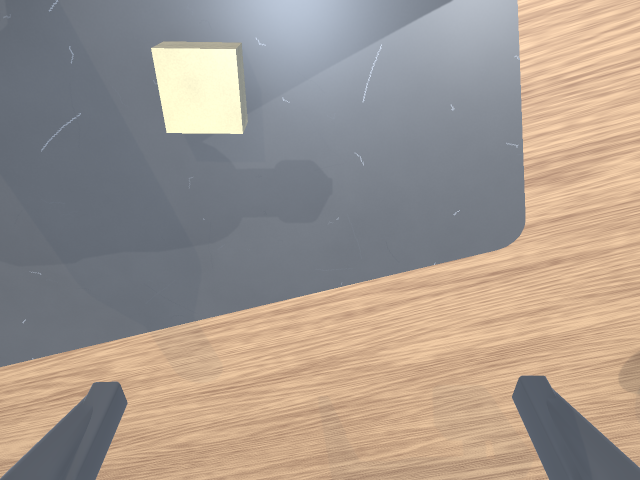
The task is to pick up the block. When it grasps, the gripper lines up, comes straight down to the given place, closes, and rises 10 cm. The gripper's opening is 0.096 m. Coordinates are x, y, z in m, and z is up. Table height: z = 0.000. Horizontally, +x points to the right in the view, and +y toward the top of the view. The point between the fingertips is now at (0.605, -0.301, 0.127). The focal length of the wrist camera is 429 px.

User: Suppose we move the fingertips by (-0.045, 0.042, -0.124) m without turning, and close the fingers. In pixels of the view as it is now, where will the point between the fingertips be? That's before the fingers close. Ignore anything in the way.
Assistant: (213, 89)

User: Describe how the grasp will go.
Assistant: It's held firmly, and lifts cleanly.
